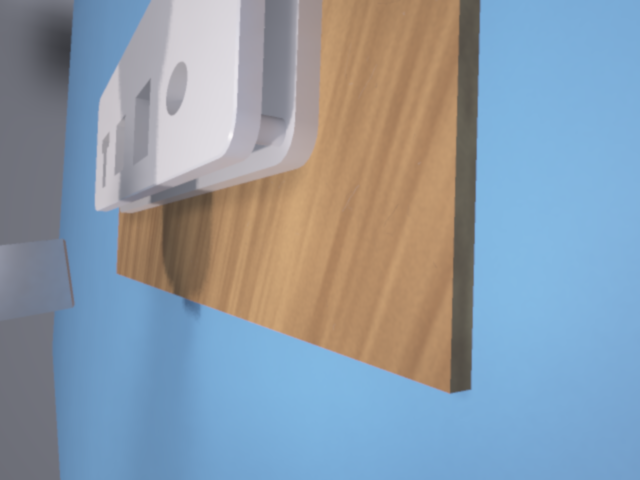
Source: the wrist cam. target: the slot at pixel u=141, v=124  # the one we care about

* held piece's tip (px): (67, 271)
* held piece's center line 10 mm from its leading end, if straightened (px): (22, 271)
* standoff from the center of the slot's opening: 17 mm

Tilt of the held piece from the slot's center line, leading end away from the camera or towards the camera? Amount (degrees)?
1 deg away
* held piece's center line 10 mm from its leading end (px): (22, 277)
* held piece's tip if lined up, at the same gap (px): (74, 114)
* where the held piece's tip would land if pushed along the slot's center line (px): (135, 271)
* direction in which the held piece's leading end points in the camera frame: [0.84, -0.13, 0.53]

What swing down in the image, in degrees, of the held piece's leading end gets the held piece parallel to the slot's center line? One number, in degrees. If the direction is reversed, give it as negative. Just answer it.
9

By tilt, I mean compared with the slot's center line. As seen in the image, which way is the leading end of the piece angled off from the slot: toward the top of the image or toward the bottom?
top

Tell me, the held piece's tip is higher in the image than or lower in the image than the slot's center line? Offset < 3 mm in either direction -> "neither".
lower

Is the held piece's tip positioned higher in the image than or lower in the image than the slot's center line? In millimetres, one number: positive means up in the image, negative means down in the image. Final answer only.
-41

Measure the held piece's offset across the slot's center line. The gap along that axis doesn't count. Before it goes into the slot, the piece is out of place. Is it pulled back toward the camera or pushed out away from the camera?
Pulled back

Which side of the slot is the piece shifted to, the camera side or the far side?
The camera side, 4 mm.
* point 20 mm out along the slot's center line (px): (59, 111)
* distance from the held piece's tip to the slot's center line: 41 mm
